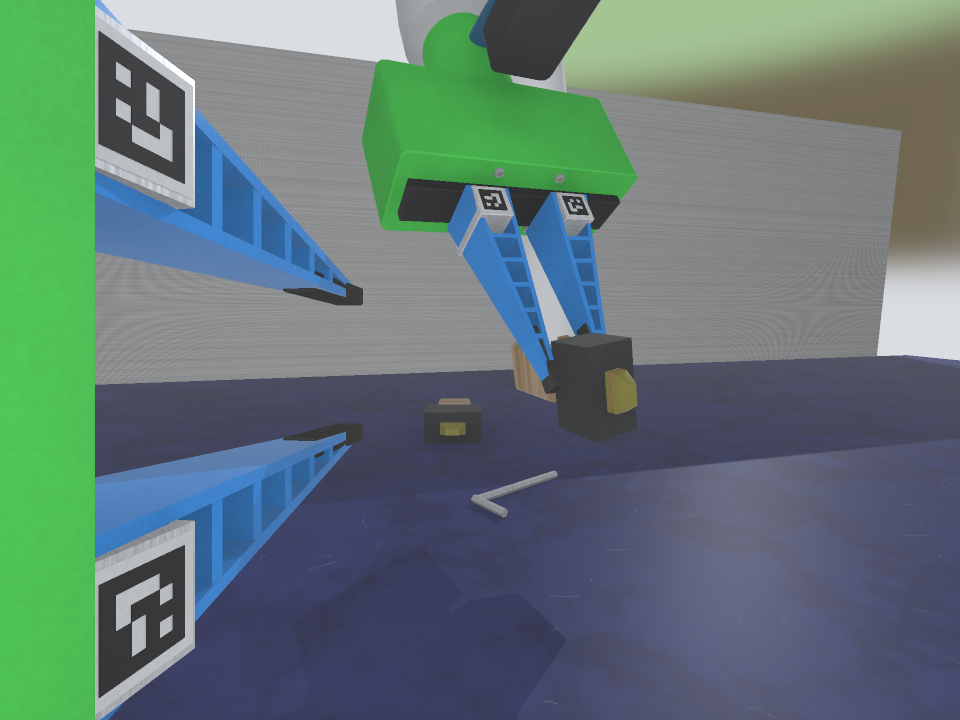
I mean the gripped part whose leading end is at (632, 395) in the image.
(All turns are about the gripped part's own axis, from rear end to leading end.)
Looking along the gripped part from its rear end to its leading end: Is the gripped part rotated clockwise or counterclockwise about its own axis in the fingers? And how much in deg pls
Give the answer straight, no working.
7° clockwise

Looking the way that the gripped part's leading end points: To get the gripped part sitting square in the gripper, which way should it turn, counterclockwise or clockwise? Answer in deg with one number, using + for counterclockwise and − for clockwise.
7

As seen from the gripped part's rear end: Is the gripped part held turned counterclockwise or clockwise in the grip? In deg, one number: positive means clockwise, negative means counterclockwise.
7

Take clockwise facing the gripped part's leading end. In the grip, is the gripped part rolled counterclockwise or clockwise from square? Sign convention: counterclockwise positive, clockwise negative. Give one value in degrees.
7
